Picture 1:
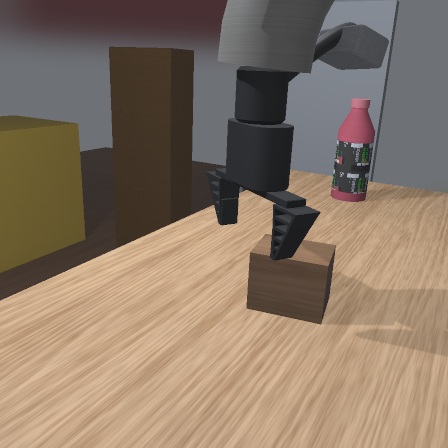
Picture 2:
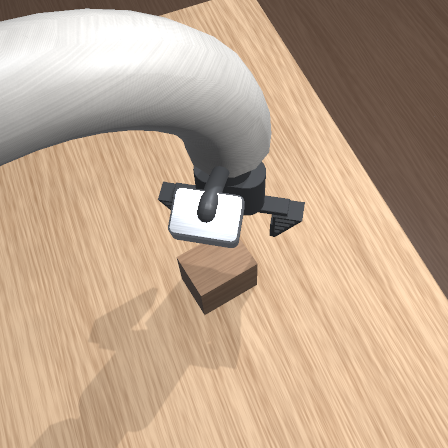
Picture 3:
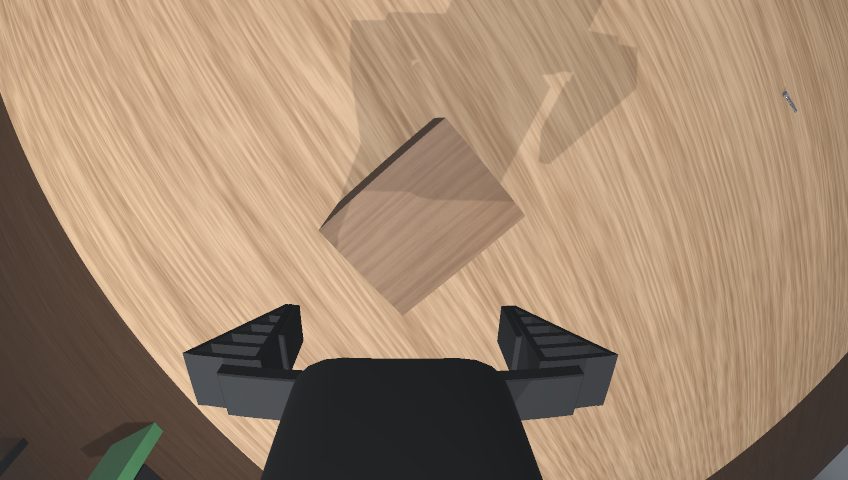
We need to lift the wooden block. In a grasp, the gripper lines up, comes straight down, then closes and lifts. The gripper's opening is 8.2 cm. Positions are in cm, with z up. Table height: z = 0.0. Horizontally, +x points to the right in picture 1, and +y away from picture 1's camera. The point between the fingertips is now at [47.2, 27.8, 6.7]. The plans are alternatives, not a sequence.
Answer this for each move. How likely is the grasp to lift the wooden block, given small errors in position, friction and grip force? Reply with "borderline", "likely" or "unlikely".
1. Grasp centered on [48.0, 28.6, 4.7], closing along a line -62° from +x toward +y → unlikely
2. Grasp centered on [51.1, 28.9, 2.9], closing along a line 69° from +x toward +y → likely
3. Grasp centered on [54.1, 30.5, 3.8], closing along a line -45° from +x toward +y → unlikely
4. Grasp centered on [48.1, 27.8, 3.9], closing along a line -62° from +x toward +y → unlikely
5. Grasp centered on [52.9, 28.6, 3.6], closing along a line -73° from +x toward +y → likely
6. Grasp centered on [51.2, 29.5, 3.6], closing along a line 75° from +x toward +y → likely
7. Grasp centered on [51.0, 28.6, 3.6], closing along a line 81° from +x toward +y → likely
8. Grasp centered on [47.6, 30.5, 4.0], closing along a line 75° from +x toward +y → borderline
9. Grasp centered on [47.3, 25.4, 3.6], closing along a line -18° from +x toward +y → unlikely
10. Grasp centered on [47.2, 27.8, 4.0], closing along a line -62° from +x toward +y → unlikely
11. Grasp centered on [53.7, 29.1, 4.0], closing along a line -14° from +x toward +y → unlikely
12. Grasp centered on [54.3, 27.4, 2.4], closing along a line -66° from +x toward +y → unlikely
